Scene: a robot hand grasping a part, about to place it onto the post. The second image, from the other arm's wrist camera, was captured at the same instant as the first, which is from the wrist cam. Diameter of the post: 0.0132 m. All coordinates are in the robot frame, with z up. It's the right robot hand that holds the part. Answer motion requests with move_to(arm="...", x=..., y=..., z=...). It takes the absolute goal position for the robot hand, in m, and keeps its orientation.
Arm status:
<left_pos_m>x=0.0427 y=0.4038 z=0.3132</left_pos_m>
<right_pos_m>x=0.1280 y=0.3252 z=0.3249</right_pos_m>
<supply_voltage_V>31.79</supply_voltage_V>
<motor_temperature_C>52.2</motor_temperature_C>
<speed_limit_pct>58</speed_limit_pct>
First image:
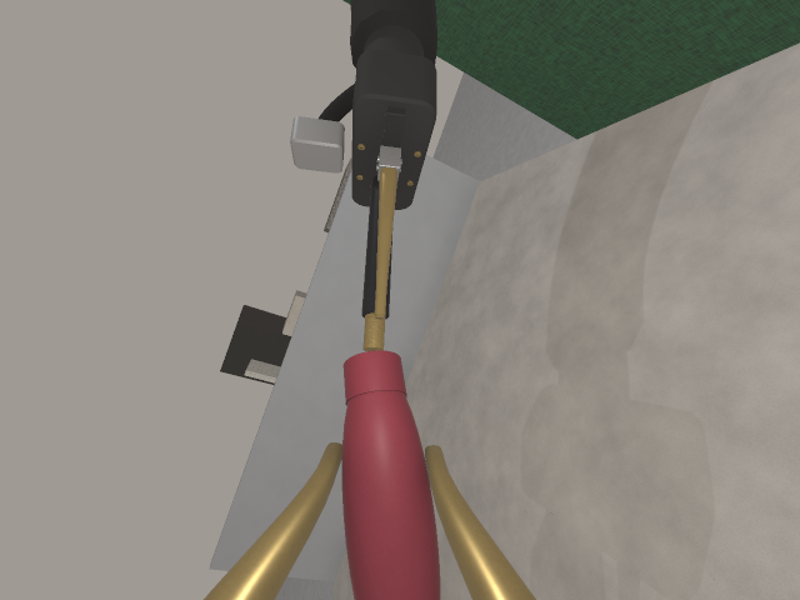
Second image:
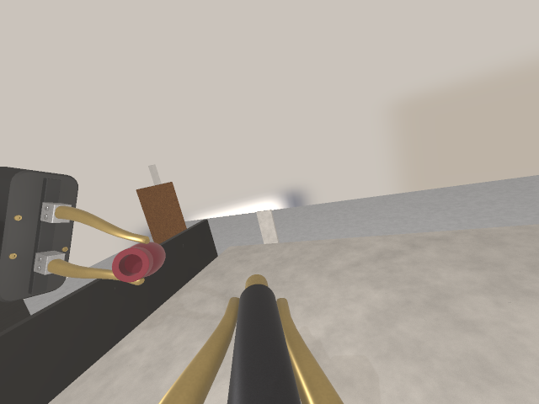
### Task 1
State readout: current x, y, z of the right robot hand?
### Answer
x=0.1280 y=0.3252 z=0.3249
